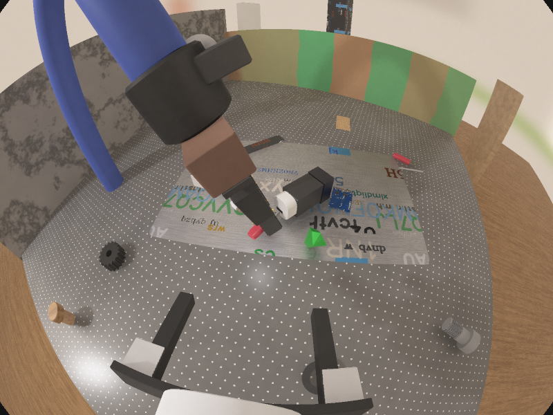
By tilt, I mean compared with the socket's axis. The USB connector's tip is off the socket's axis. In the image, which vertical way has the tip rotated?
Up

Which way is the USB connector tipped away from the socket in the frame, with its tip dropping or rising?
rising

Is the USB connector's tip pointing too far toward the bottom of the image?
No

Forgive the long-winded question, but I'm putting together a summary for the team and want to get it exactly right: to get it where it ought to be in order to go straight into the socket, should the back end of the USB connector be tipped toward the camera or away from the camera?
Away

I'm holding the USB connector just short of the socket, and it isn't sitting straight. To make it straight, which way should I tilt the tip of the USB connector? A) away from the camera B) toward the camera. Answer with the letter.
B
